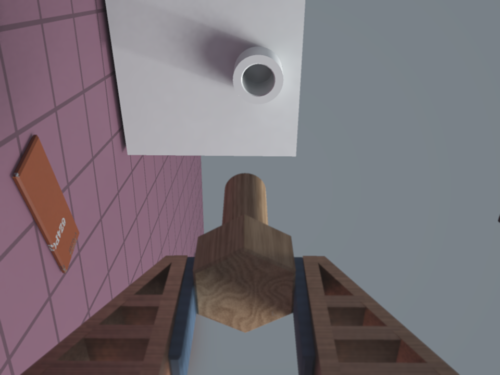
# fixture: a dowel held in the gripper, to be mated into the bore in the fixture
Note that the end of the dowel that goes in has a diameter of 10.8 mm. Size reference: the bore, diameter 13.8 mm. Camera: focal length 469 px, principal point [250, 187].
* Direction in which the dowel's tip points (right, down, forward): [-0.01, -0.51, 0.86]
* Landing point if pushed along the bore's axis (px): [249, 82]
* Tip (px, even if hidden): [245, 187]

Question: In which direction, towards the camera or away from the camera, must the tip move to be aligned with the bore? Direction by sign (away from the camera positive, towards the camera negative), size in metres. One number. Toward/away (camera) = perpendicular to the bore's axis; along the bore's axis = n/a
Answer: -0.001
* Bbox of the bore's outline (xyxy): [242, 64, 274, 95]
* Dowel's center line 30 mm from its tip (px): [244, 261]
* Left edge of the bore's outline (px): [242, 79]
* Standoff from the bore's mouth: 0.088 m
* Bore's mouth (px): [258, 80]
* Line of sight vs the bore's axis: 17.9°
